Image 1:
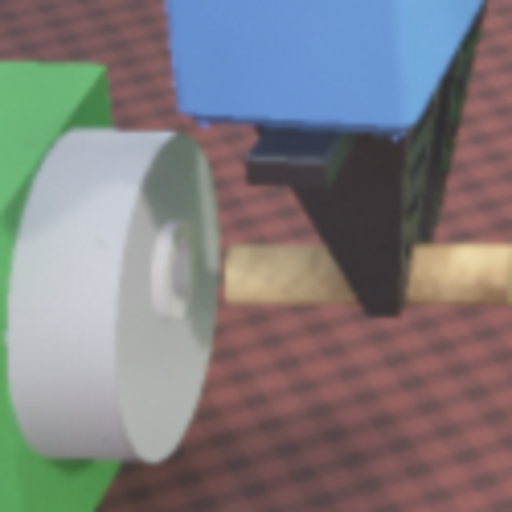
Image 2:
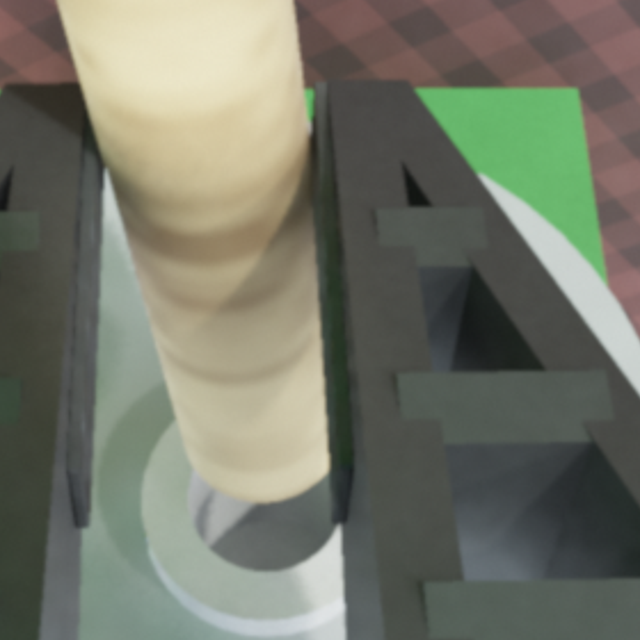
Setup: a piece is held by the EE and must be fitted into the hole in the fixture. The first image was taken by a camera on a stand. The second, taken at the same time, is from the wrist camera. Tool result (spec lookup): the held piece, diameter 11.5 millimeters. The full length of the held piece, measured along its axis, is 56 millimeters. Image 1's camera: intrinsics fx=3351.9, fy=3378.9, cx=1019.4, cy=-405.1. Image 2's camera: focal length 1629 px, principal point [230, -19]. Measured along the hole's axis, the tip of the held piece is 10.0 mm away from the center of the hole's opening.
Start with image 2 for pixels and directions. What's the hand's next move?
Swing the piece's back end 4.2° right, pivoting on its leading end. Move the piece 0.7 mm to the near side. Then guide it straight in.
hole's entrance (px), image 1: [181, 269]
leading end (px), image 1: [231, 274]
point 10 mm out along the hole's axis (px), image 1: [230, 271]
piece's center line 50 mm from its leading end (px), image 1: [484, 274]
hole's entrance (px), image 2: [266, 495]
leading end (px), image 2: [263, 424]
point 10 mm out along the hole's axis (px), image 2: [263, 434]
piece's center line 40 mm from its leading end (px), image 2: [192, 74]
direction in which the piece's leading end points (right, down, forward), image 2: [0.11, 0.67, 0.74]
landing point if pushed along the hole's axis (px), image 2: [266, 486]
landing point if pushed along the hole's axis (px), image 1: [181, 272]
